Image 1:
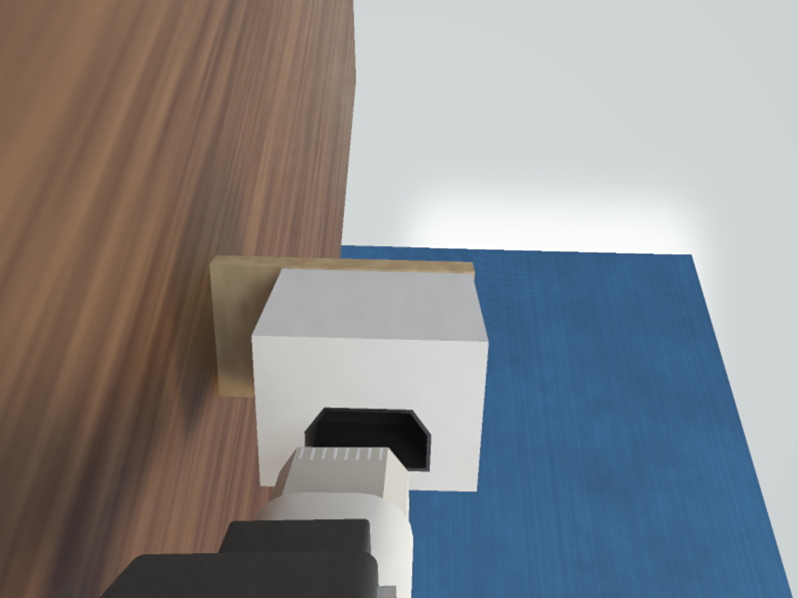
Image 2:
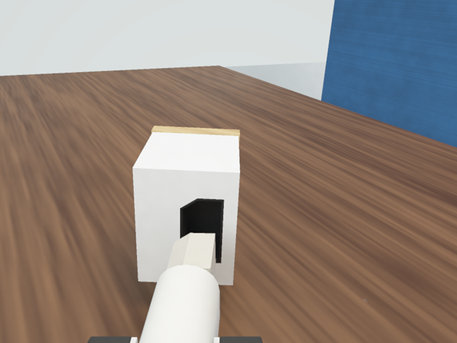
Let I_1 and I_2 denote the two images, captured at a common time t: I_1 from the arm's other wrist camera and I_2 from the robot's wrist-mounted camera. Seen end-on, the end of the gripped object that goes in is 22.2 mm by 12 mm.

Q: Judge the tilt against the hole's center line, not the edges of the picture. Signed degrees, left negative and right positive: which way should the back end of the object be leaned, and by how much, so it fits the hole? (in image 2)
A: +1.7°

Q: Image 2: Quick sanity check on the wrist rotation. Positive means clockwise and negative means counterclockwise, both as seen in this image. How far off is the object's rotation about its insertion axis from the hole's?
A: -2.6°

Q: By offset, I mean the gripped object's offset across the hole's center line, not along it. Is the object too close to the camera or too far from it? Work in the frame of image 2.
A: Too far

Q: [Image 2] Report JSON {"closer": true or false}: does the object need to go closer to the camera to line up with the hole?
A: {"closer": true}

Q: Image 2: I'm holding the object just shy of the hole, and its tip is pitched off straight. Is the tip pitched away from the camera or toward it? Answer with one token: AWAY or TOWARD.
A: TOWARD

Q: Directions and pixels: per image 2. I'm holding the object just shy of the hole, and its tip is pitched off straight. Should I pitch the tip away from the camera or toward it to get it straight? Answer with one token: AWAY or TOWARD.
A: AWAY

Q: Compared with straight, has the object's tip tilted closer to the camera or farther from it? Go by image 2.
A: Closer to the camera.
